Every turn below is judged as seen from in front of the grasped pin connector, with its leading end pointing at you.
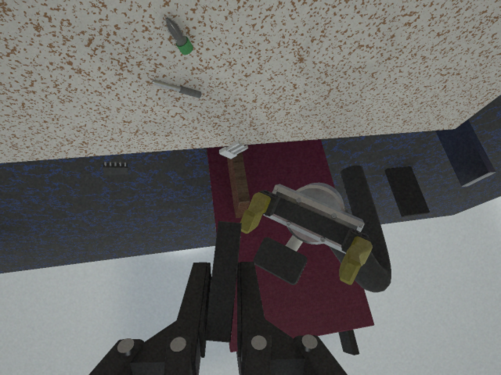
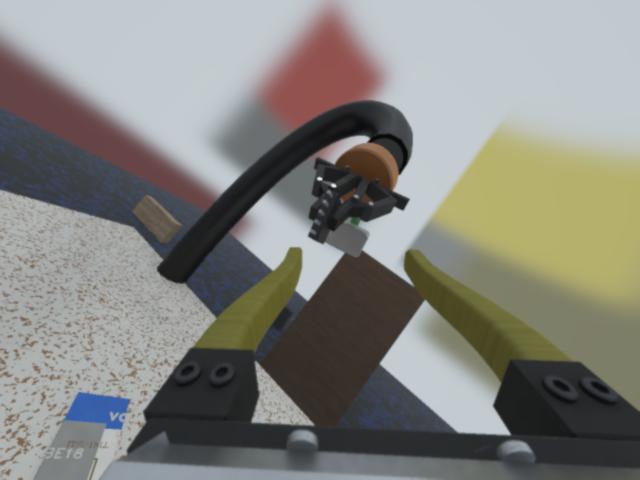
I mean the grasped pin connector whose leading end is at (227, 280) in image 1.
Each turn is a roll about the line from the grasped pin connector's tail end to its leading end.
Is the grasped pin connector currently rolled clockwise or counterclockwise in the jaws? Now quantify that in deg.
6° counterclockwise
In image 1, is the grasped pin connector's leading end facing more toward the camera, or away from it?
away
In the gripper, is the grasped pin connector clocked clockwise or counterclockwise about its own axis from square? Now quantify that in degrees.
6° counterclockwise
